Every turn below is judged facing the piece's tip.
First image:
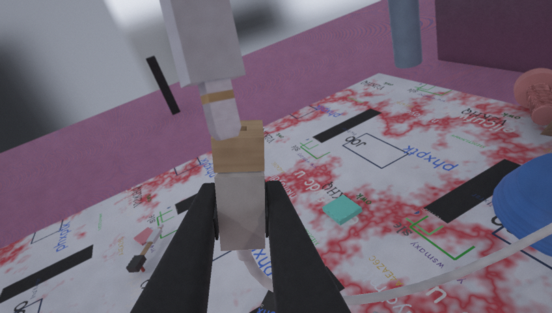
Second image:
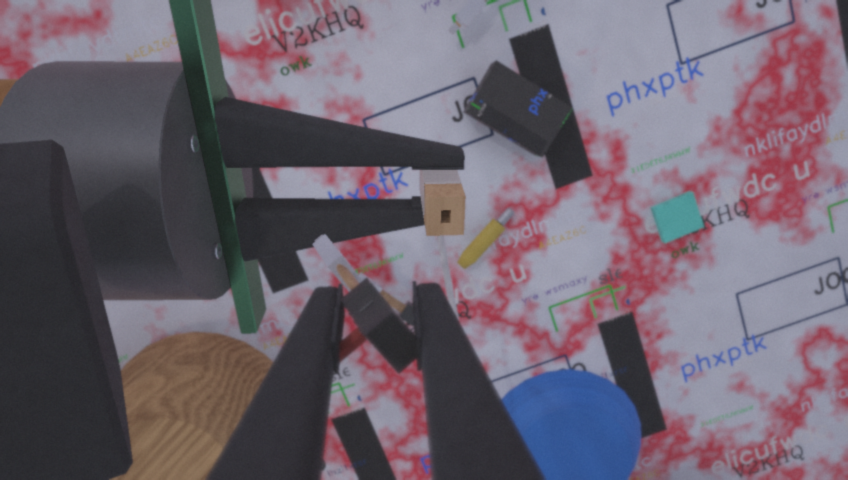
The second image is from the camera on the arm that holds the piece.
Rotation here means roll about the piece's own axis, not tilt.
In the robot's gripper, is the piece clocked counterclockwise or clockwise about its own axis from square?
clockwise
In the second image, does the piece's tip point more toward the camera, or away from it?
away
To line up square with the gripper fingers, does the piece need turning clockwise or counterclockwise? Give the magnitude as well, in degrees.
counterclockwise, 34°
